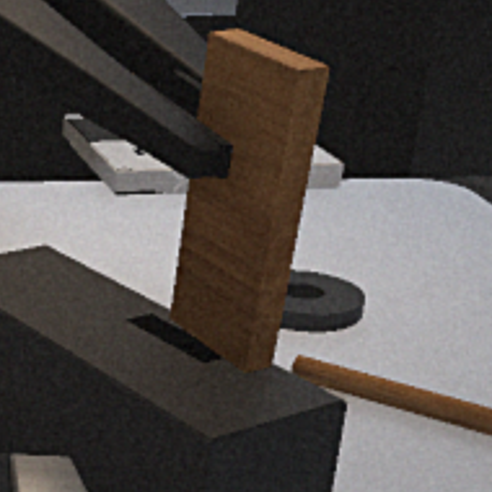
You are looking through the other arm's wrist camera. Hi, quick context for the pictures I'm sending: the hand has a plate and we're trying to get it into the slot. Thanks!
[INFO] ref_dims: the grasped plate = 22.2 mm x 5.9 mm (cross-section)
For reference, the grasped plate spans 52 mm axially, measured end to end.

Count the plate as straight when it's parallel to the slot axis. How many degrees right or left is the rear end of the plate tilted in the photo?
2° right.
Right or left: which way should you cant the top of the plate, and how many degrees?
Left, 2 degrees
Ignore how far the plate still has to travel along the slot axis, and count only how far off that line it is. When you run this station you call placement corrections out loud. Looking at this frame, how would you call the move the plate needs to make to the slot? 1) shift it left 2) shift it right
1
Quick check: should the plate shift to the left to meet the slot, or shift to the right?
It should shift to the left.
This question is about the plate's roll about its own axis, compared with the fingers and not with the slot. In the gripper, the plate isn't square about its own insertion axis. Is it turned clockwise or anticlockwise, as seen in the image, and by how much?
anticlockwise, 10°
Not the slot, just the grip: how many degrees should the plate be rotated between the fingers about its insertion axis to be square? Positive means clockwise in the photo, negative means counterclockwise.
10°
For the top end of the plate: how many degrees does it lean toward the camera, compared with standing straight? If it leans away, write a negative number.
+4°
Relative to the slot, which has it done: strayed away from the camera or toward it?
toward
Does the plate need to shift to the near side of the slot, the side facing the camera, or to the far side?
far
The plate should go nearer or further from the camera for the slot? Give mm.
Further, 3.1 mm.
